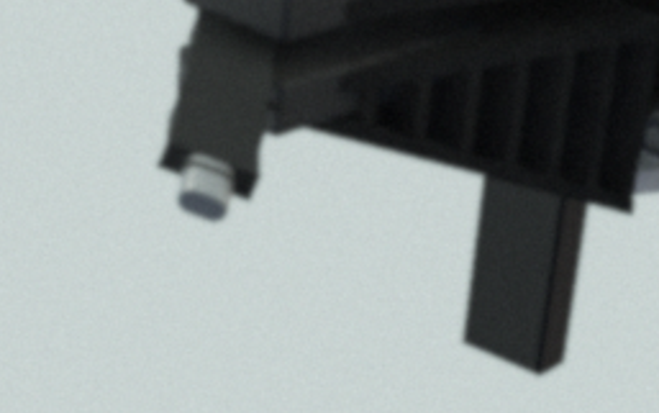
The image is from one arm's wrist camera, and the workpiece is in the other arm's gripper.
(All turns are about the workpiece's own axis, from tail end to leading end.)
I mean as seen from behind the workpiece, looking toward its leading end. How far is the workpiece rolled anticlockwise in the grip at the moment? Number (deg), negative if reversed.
16.9
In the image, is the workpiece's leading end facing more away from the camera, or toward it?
toward
